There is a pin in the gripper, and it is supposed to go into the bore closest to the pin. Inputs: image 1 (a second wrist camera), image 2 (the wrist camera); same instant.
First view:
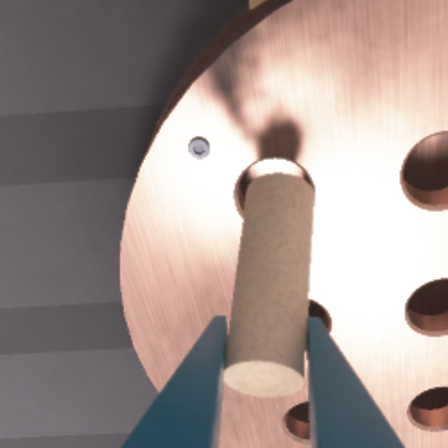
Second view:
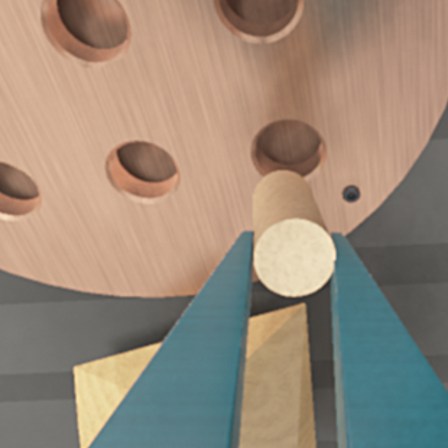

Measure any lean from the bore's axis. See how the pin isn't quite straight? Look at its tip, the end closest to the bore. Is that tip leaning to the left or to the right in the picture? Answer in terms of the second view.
Left

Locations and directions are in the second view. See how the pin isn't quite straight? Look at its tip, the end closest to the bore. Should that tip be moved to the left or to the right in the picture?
Right

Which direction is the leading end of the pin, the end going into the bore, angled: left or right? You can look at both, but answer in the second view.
left

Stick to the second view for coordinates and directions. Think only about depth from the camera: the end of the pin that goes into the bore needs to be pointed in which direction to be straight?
Toward the camera

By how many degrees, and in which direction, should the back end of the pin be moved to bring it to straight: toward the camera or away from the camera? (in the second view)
22°, away from the camera

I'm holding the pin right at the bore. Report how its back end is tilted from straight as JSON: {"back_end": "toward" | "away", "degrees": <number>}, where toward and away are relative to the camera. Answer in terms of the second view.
{"back_end": "toward", "degrees": 22}

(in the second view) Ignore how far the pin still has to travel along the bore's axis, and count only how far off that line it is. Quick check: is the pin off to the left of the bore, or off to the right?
It's off to the left.

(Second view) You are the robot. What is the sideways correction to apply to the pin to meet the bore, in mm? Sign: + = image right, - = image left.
+0.9 mm

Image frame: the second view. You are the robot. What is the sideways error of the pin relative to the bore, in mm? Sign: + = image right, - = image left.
-0.9 mm

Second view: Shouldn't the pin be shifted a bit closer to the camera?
Yes

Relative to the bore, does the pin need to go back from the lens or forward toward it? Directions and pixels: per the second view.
Forward toward the lens, 5.2 mm.

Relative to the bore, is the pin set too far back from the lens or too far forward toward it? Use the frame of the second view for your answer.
Too far back from the lens, 5.2 mm.
